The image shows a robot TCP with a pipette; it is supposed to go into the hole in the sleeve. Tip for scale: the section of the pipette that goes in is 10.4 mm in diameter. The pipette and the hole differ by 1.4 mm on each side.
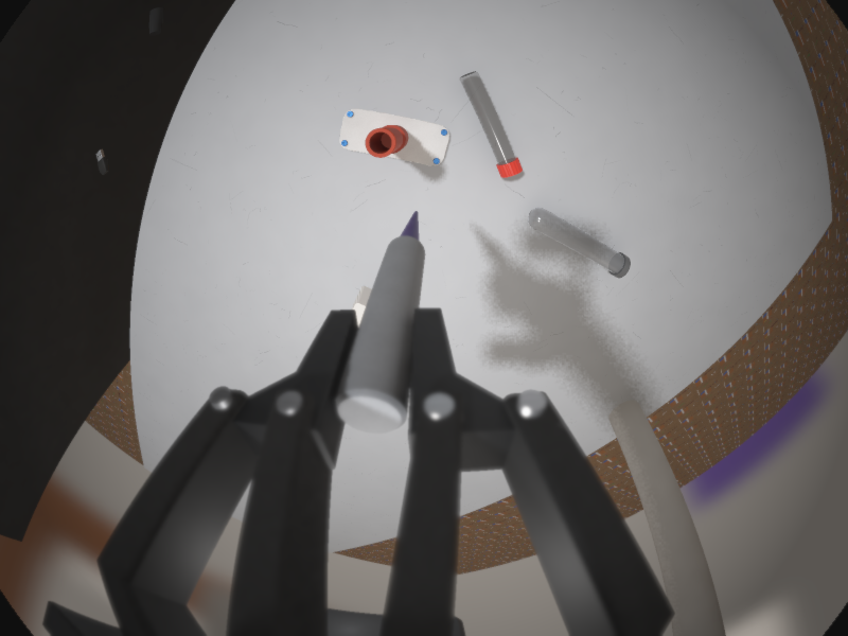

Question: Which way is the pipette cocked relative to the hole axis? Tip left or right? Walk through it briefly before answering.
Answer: Tip at x=416, y=212
50 mm back along its center line: x=405, y=254
If it were straight, that would be at x=410, y=249
The difference has a component of 5.3 px left
At about 2.7 px/mm, that's 5.3 / 2.7 = 2.0 mm
Its tail end leans asin(2.0 / 50) = 2° that way, so its tip points right
Final answer: right
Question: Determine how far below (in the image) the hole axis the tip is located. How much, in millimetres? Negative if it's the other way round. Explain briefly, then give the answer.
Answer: Tip at x=416, y=212, hole at x=380, y=142
Gap along the axis ≈ 28.8 mm
Pushed straight in, it lands at x=418, y=200
Its miss has a component of 58.5 px down in the image
Scale that way ≈ 1.65 px/mm
Offset = 58.5 / 1.65 = 35.5 mm
Final answer: 35.5
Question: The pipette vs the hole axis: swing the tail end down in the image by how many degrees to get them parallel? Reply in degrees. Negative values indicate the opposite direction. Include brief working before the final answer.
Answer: Tip at x=416, y=212
50 mm back along its center line: x=405, y=254
If it were straight, that would be at x=410, y=249
The difference has a component of 5.7 px down in the image
At about 2.48 px/mm, that's 5.7 / 2.48 = 2.3 mm
Its tail end leans asin(2.3 / 50) = 3° that way, so its tip points up in the image
Final answer: -3
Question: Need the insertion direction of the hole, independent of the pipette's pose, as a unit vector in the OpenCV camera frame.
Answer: [0.00, -0.56, 0.83]
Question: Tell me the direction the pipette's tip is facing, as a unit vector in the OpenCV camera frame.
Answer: [0.04, -0.60, 0.80]
